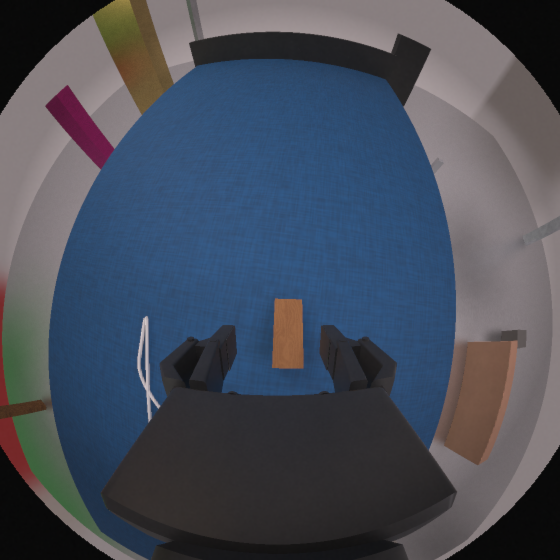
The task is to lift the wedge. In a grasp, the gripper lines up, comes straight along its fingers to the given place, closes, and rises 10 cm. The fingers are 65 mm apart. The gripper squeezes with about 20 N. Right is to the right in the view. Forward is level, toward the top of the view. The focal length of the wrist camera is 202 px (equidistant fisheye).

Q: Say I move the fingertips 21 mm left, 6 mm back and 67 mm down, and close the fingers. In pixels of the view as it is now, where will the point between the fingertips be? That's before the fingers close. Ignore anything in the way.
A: (259, 341)

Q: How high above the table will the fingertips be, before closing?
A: 17 mm

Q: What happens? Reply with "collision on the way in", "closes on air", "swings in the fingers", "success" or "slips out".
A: collision on the way in

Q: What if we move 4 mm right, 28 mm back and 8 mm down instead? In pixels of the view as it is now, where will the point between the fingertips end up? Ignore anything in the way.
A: (283, 373)

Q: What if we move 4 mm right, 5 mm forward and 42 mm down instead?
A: (282, 332)
